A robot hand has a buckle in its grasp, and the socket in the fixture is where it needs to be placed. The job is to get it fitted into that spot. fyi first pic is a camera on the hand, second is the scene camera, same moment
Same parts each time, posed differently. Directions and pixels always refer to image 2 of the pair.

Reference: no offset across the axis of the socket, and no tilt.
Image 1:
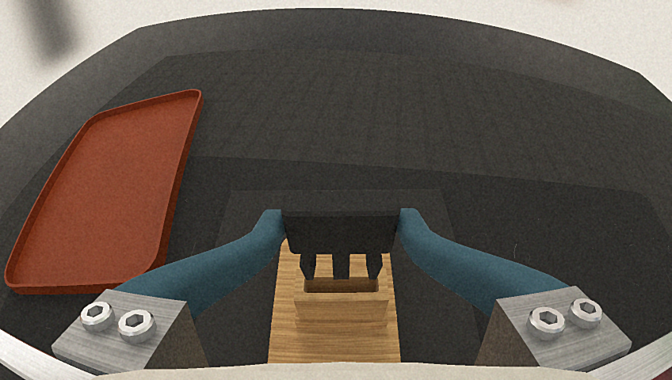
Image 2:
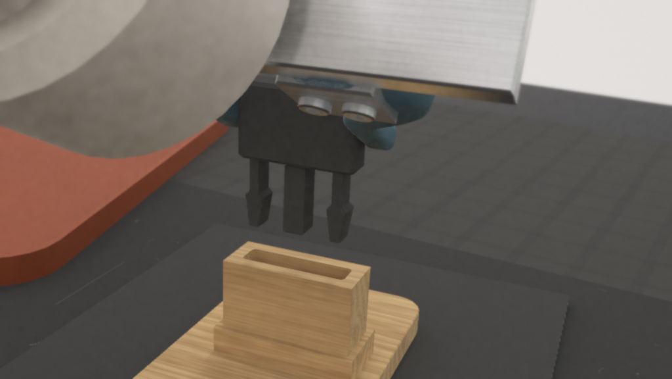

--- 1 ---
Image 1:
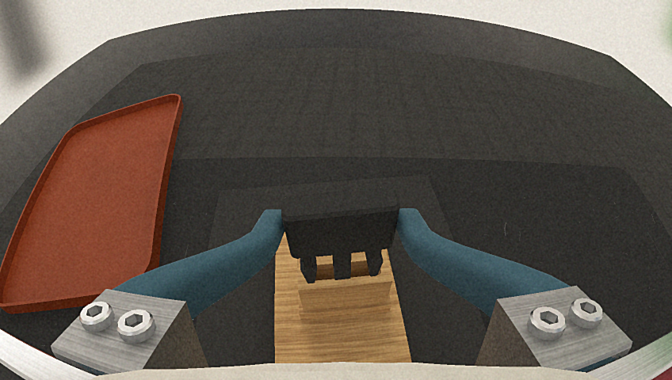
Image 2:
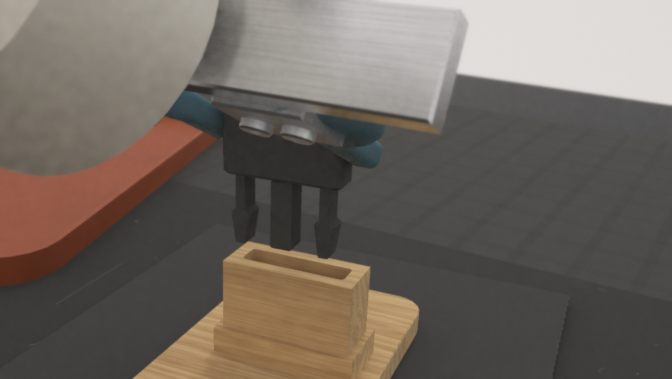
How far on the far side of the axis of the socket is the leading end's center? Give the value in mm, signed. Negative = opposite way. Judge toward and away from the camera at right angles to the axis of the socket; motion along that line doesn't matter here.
-4.2
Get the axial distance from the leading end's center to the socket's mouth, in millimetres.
7.2 mm

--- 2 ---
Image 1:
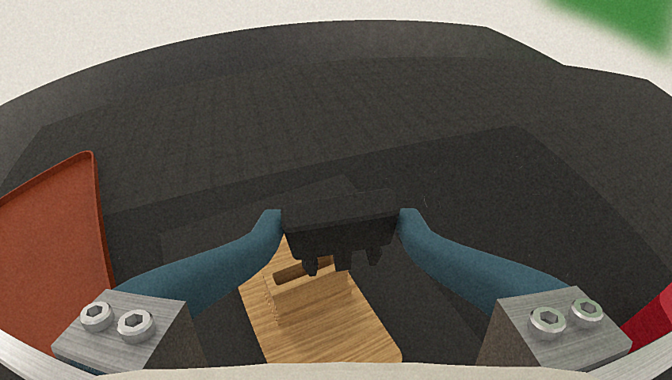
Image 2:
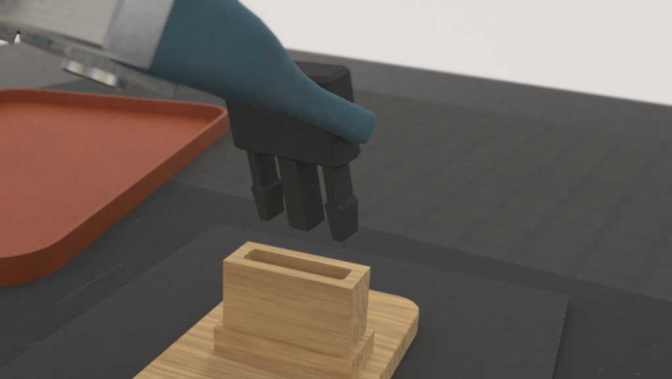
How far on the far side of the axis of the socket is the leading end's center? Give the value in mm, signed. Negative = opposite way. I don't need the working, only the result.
-19.6
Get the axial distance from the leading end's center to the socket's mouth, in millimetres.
19.9 mm

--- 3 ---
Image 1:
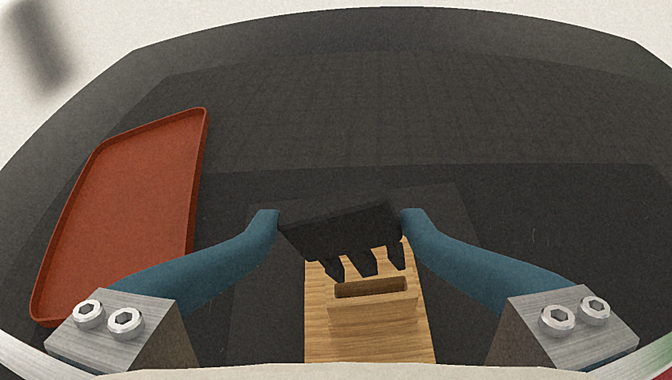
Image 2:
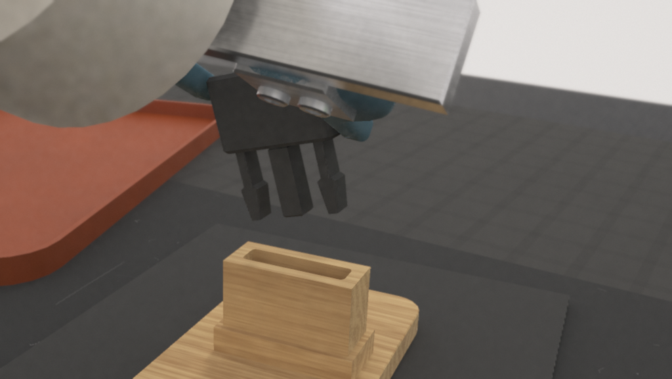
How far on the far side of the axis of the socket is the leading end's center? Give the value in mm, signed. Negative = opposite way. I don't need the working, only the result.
-0.1
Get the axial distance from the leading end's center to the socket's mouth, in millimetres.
15.1 mm
